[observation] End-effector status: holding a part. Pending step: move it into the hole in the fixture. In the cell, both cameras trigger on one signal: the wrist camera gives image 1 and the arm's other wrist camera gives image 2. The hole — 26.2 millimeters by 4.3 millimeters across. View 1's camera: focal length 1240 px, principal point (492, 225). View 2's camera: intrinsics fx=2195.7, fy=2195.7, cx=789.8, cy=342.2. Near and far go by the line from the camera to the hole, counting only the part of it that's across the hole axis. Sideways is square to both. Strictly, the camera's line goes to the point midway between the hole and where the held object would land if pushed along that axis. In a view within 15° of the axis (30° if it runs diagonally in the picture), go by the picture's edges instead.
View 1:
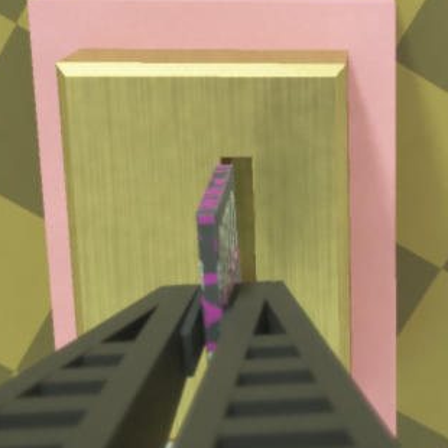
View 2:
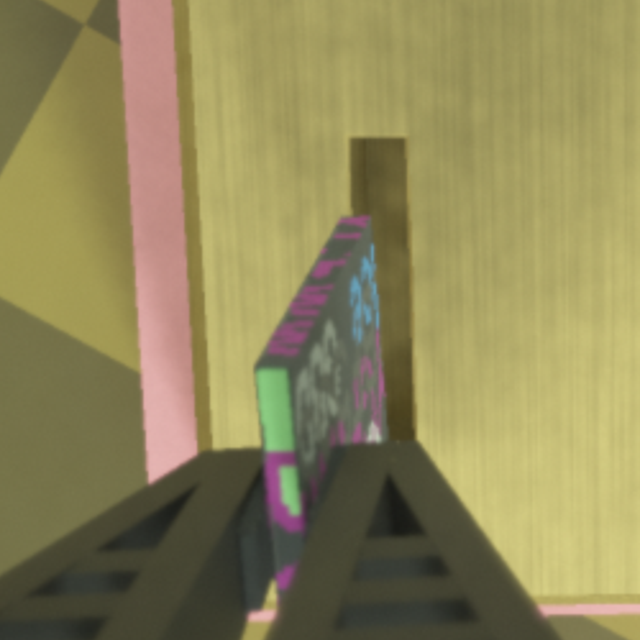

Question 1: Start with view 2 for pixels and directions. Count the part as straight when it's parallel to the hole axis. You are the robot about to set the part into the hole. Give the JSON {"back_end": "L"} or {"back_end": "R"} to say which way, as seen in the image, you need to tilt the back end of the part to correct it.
{"back_end": "R"}
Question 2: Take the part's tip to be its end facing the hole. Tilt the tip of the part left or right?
Left
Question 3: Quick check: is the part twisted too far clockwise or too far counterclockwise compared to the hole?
counterclockwise
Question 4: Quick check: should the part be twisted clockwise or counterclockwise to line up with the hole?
clockwise
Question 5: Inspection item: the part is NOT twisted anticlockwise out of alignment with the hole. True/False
False
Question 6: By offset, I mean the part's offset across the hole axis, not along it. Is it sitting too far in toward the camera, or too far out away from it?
Too far out away from it
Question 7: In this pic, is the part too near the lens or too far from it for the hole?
Too far
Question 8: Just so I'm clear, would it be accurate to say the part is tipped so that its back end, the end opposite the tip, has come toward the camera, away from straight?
No
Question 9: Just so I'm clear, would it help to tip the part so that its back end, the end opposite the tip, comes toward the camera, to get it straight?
Yes
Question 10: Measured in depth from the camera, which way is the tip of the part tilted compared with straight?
Toward the camera
